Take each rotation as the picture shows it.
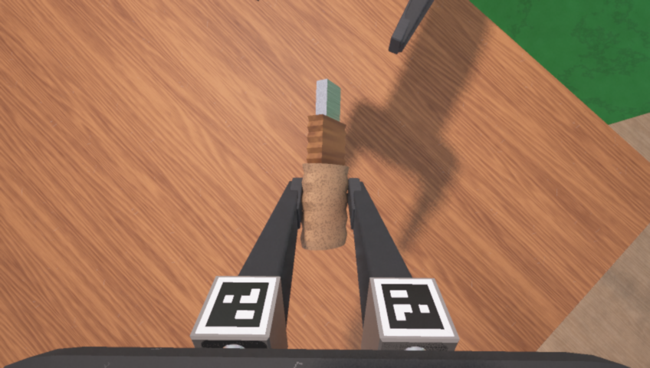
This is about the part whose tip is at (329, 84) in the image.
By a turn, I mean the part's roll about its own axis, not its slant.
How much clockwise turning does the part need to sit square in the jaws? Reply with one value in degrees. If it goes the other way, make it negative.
31

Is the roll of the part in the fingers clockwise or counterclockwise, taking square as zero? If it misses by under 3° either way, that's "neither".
Counterclockwise
